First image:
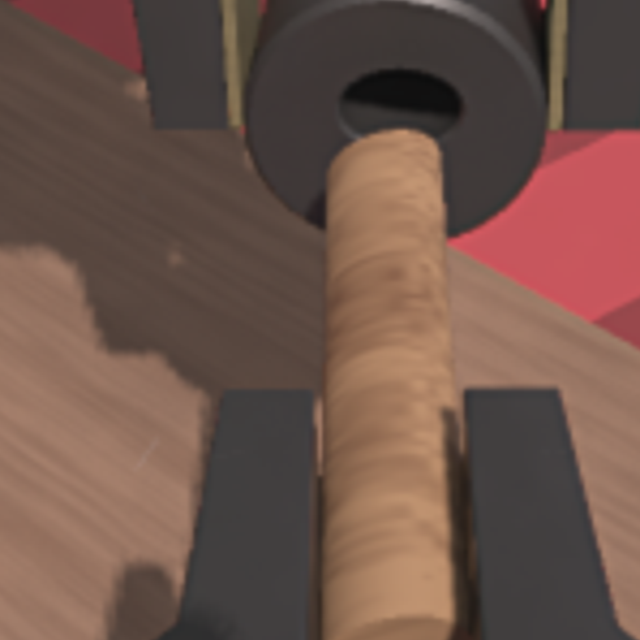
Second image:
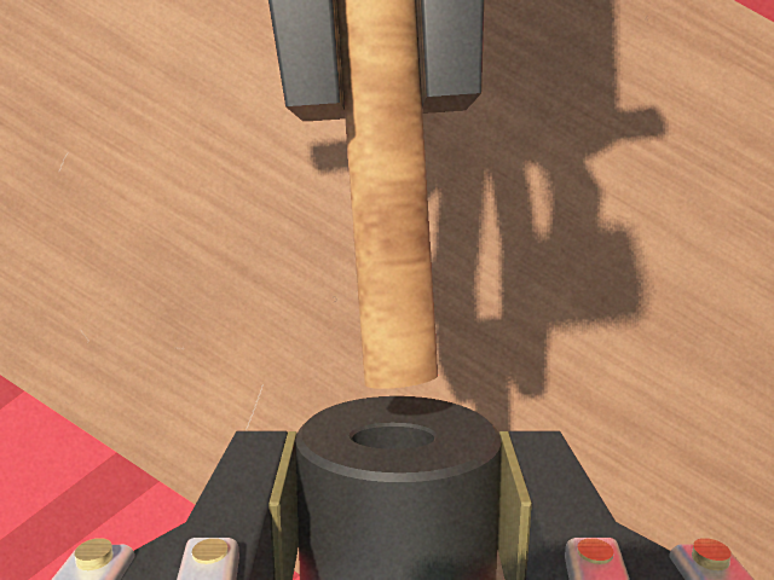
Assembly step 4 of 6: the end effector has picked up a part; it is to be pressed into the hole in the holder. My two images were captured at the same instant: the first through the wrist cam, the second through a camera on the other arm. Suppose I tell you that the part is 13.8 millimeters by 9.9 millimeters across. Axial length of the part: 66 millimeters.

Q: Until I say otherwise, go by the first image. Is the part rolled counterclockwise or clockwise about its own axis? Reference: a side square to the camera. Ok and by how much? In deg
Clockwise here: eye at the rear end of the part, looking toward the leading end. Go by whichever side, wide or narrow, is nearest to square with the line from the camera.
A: 28° counterclockwise

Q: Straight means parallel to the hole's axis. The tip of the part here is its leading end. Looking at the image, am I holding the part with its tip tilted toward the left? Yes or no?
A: Yes

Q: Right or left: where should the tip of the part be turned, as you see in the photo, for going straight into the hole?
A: right

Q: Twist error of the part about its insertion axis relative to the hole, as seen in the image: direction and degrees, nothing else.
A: counterclockwise 28°

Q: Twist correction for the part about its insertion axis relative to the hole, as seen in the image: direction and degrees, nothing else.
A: clockwise 28°

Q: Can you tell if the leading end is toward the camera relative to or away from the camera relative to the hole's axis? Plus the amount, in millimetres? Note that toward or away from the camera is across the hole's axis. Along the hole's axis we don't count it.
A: 2 mm away

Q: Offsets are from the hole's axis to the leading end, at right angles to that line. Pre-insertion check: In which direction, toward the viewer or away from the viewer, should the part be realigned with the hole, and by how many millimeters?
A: Toward the viewer, 2 mm

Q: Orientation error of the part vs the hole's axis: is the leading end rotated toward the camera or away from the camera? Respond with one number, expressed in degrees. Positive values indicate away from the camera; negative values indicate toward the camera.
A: -4

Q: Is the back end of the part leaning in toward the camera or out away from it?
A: away

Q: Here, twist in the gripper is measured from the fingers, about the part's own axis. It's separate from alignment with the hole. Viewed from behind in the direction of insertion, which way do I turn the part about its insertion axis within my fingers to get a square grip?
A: Clockwise

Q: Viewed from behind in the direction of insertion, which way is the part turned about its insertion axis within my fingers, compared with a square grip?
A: Anticlockwise
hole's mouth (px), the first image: [399, 110]
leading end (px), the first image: [382, 169]
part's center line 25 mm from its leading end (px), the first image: [386, 318]
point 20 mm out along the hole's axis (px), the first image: [391, 207]
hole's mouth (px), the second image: [393, 435]
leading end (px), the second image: [401, 379]
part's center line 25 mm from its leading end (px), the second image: [392, 237]
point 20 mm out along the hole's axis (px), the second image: [393, 325]
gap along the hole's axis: 10 mm
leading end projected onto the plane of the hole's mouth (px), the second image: [401, 430]
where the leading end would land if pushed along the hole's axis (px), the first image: [387, 124]

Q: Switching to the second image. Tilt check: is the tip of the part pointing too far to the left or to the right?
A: right

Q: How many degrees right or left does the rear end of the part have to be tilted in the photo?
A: 4° right.
